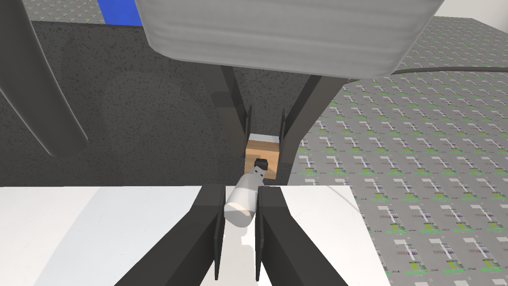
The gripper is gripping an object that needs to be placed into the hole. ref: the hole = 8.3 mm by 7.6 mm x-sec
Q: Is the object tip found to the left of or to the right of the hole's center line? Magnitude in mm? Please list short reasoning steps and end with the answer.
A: Tip at [257, 173], hole at [261, 164]
Gap along the axis ≈ 11.8 mm
Pushed straight in, it lands at [259, 162]
Its miss has a component of 2.2 px left
Scale that way ≈ 1.69 px/mm
Offset = 2.2 / 1.69 = 1.3 mm
So: Left, 1.3 mm

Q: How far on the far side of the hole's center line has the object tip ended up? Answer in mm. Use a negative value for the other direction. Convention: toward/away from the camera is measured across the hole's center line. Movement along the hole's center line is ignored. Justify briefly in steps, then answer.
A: Tip at [257, 173], hole at [261, 164]
Gap along the axis ≈ 11.8 mm
Pushed straight in, it lands at [259, 162]
Its miss has a component of 1.2 px to the near side
Scale that way ≈ 1.48 px/mm
Offset = 1.2 / 1.48 = 0.8 mm
So: -0.8

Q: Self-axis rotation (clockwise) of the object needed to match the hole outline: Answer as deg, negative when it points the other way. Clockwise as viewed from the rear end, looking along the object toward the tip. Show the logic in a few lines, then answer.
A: Across its tip, its midline runs from [251, 169] to [263, 177]
Matched to the hole, that would run from [250, 171] to [264, 174]
So it's rolled about 28° clockwise
So: -28

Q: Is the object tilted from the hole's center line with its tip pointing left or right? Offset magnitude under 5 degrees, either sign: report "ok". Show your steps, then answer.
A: Tip at [257, 173]
30 mm back along its center line: [242, 204]
If it were straight, that would be at [252, 210]
The difference has a component of 10.6 px left
At about 2.36 px/mm, that's 10.6 / 2.36 = 4.5 mm
Its rear end leans asin(4.5 / 30) = 9° that way, so its tip points right
So: Right

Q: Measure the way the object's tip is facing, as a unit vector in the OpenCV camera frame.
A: [0.23, -0.32, 0.92]

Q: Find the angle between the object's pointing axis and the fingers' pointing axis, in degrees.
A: 16 degrees

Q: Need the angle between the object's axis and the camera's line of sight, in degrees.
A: 29 degrees
